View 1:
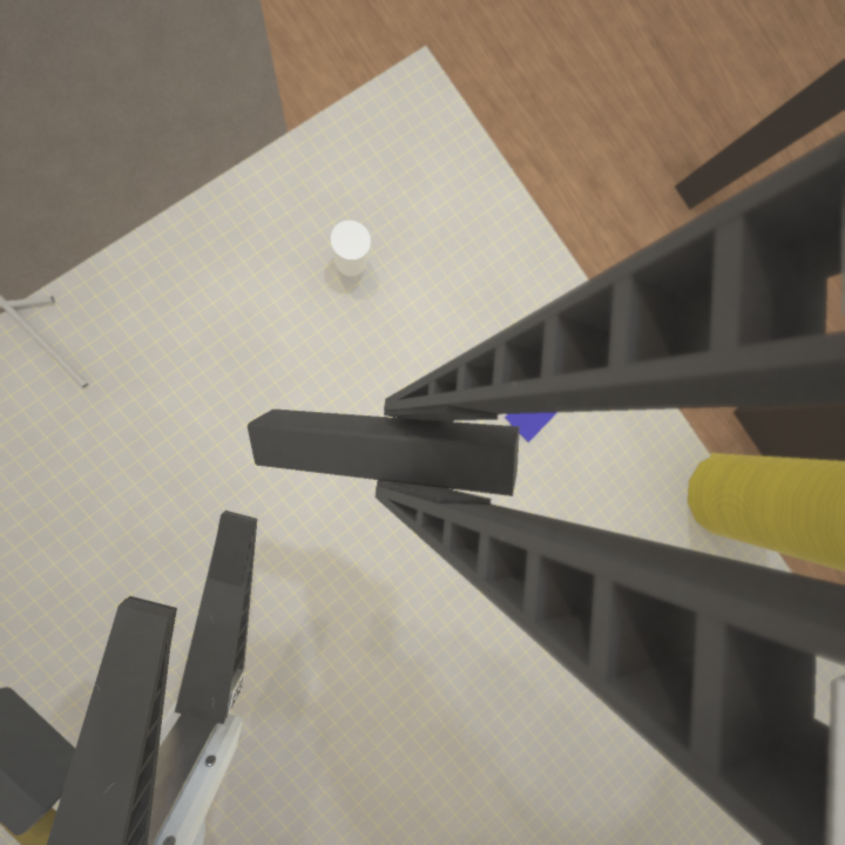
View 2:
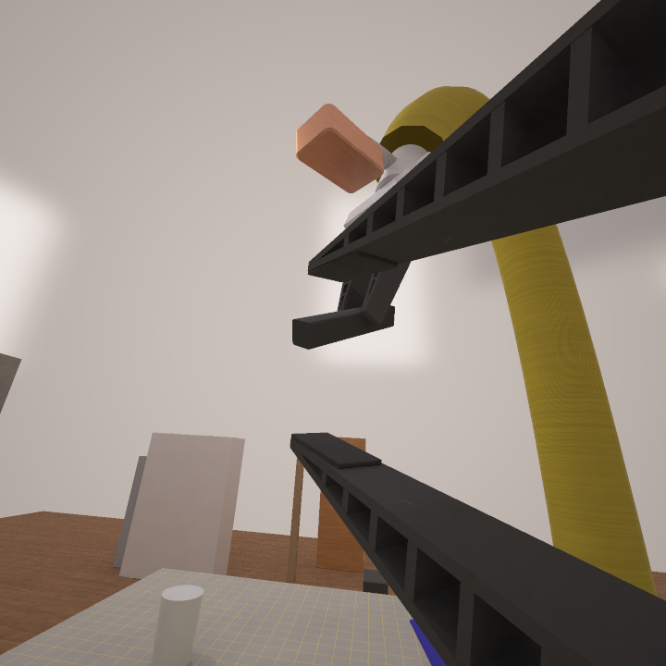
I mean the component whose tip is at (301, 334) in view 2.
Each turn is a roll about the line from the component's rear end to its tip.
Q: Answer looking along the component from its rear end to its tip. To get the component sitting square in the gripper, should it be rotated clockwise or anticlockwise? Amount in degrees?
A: 26.7° clockwise
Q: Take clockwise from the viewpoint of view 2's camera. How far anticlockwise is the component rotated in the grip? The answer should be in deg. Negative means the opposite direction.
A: -26.7
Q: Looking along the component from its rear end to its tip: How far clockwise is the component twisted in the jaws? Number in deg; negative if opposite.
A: -26.7
